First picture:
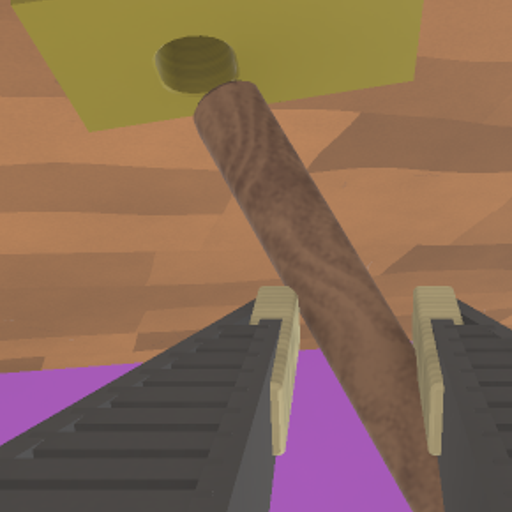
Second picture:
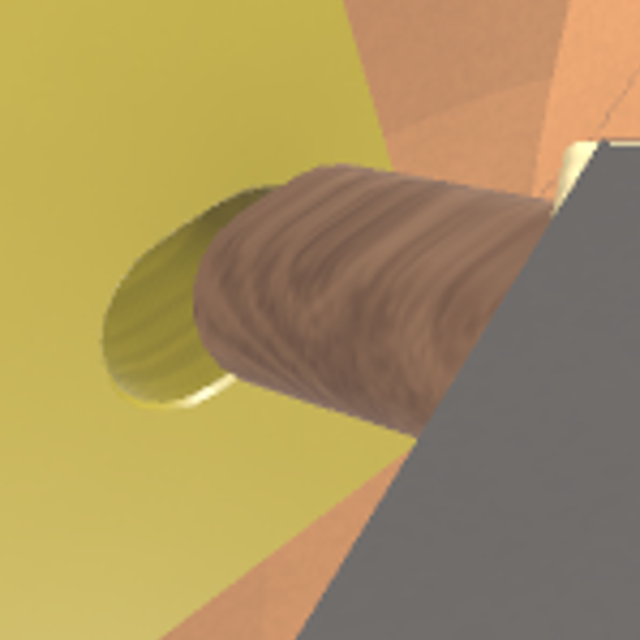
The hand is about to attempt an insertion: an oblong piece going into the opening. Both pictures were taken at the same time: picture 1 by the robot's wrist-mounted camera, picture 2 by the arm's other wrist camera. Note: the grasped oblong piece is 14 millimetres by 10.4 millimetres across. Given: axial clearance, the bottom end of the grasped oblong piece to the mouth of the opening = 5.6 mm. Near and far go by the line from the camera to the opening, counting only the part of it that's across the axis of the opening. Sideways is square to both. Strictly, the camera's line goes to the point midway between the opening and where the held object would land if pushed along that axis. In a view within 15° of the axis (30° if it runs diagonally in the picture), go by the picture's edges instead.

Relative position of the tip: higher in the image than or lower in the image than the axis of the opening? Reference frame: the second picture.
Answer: higher
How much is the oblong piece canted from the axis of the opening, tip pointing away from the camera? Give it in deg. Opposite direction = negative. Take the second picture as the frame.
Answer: 17
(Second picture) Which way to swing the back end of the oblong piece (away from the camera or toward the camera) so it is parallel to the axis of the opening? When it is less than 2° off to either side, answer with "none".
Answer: away
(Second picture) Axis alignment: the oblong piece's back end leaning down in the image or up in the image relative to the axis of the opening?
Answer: up
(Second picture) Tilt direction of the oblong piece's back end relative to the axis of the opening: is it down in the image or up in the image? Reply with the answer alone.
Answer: up
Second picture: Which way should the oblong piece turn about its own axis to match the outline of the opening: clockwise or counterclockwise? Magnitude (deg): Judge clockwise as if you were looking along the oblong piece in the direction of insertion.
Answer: 0°
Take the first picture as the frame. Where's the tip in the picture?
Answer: (225, 107)
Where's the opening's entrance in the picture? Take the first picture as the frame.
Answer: (196, 68)
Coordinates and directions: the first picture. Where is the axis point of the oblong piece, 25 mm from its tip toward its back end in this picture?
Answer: (306, 246)
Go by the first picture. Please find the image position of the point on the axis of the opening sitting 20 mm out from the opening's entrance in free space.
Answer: (214, 191)
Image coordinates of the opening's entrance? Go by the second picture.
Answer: (219, 297)
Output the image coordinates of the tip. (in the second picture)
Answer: (298, 271)
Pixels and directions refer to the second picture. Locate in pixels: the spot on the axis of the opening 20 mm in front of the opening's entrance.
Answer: (430, 446)
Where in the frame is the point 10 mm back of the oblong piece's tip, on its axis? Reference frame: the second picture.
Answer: (386, 293)
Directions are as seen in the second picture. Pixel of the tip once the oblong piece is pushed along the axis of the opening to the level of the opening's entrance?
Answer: (242, 233)
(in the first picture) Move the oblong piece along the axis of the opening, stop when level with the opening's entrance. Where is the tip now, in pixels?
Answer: (220, 74)
